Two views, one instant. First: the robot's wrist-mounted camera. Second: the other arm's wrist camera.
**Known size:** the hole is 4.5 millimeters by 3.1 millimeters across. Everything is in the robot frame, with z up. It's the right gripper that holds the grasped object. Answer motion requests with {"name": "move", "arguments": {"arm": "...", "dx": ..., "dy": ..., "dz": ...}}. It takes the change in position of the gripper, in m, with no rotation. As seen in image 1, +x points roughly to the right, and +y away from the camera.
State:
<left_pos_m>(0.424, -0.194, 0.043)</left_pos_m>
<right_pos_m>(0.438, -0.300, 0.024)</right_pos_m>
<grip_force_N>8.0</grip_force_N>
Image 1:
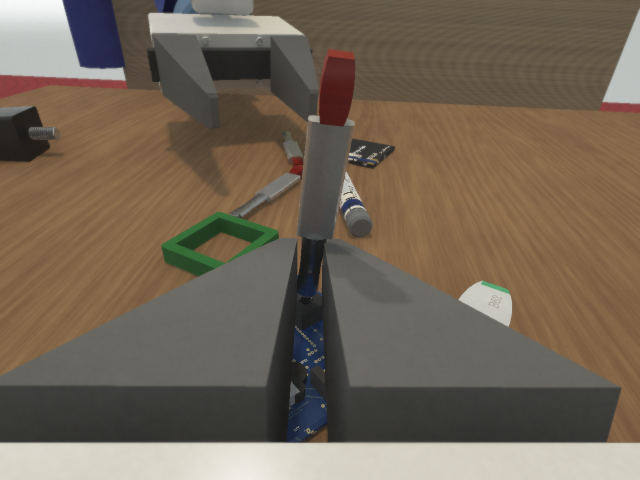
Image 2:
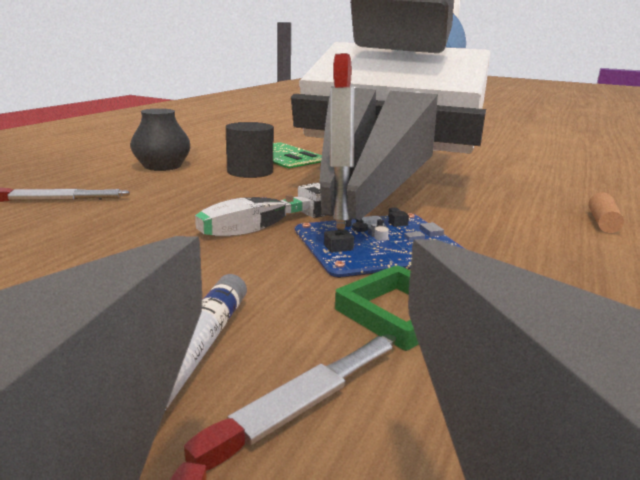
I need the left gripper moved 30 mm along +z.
{"name": "move", "arguments": {"arm": "left", "dx": 0.000, "dy": 0.000, "dz": 0.030}}
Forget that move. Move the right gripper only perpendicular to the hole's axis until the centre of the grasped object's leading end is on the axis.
{"name": "move", "arguments": {"arm": "right", "dx": 0.001, "dy": 0.002, "dz": 0.000}}
